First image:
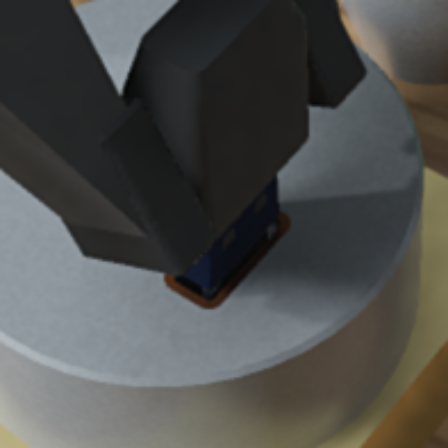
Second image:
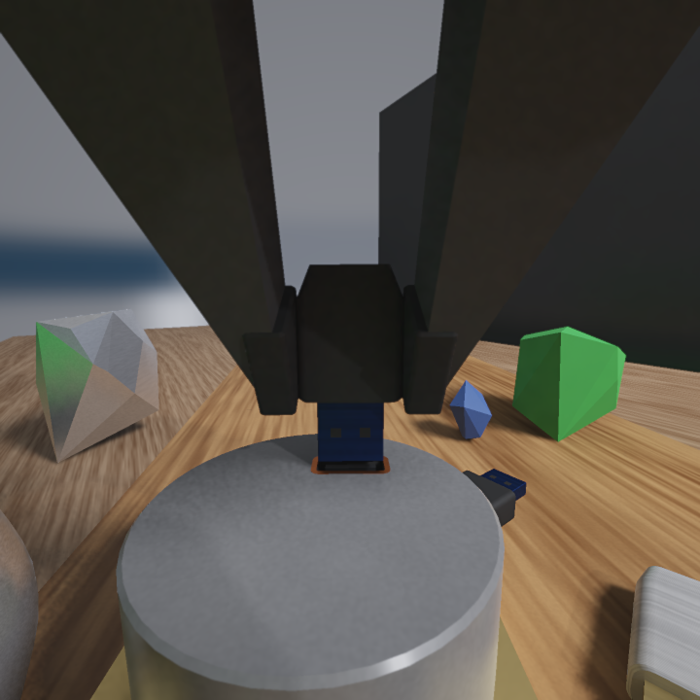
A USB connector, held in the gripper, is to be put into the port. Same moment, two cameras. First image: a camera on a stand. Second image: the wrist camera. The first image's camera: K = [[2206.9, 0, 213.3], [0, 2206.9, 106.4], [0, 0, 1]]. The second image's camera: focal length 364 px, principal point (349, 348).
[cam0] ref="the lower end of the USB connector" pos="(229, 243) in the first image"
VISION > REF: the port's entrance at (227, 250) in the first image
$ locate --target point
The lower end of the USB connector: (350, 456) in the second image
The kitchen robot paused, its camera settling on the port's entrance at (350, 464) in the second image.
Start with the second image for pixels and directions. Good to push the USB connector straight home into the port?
Yes. It's lined up and straight, so push it straight in.
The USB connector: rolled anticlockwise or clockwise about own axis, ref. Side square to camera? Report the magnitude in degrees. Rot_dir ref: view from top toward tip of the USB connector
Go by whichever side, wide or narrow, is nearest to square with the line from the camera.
0°
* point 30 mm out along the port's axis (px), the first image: (213, 60)
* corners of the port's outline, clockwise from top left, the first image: (244, 199), (283, 222), (210, 303), (171, 279)
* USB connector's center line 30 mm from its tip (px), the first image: (214, 52)
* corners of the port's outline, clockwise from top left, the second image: (318, 458), (382, 458), (385, 471), (315, 471)
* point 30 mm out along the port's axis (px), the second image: (349, 304)
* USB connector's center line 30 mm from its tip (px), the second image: (349, 296)
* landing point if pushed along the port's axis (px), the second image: (350, 463)
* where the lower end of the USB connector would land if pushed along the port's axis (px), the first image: (229, 252)
